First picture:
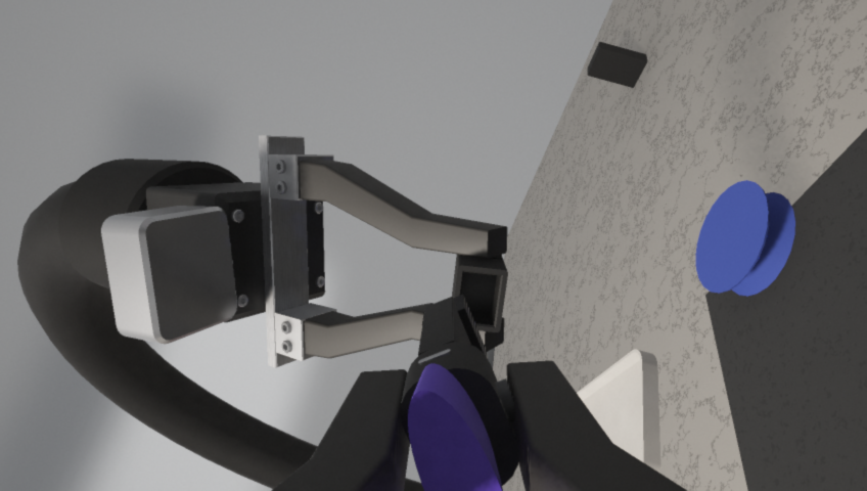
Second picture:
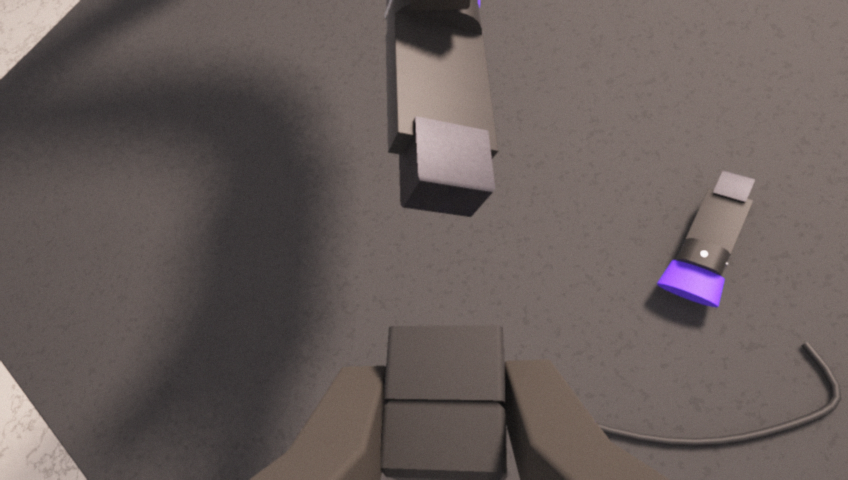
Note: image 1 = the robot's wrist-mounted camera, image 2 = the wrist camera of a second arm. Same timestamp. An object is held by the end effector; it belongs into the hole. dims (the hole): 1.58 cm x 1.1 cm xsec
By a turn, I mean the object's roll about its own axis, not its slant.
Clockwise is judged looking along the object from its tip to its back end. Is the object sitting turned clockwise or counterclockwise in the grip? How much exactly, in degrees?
Clockwise, 18°

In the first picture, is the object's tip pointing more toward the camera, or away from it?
Away

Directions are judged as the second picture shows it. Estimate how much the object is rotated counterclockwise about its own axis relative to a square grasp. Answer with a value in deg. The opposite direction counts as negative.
-18

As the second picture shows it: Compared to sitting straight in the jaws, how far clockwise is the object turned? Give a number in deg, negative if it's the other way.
18

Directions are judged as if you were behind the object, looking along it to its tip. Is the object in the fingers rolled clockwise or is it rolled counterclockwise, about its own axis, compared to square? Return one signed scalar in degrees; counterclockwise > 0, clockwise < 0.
18
